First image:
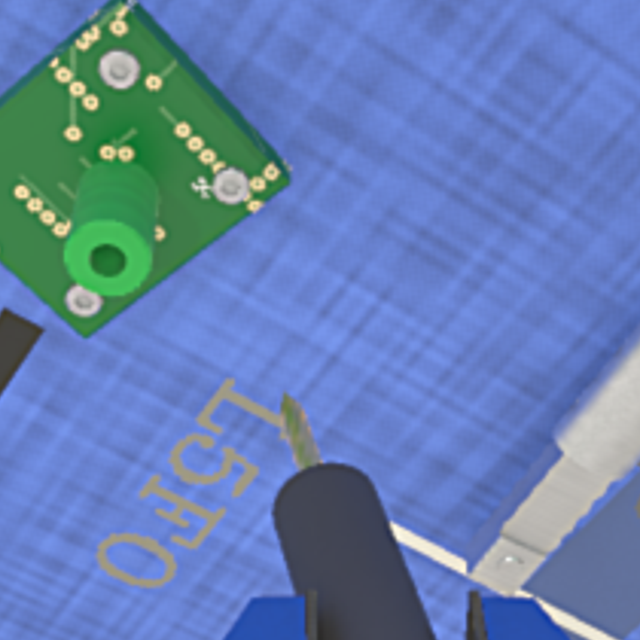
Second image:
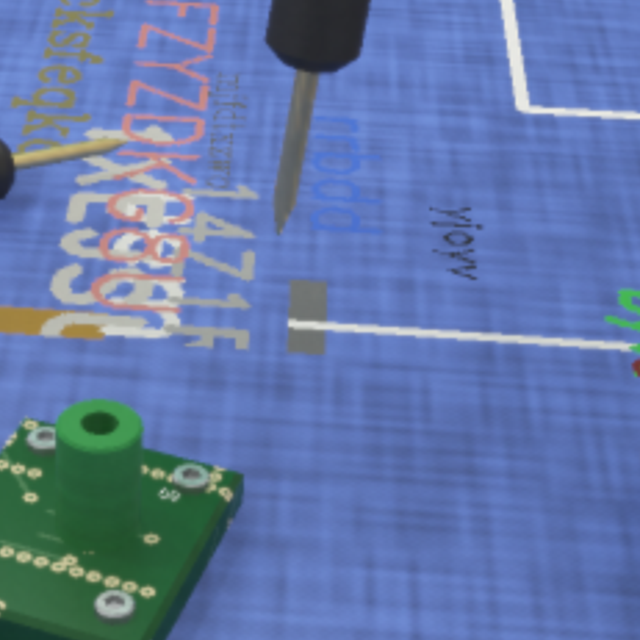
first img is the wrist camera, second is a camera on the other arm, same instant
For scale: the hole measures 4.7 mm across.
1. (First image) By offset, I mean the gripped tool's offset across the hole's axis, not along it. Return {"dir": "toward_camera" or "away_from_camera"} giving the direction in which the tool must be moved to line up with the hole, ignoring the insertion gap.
{"dir": "toward_camera"}

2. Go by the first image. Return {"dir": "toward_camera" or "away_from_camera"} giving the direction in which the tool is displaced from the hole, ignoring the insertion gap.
{"dir": "away_from_camera"}

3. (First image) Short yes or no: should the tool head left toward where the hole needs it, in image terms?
Yes

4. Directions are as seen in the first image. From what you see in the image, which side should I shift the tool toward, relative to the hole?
The left

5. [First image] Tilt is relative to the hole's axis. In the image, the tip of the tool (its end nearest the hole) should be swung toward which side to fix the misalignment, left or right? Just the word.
right

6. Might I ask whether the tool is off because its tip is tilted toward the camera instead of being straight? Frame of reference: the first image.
No

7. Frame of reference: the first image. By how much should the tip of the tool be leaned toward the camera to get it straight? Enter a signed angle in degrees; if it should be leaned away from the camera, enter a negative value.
6°
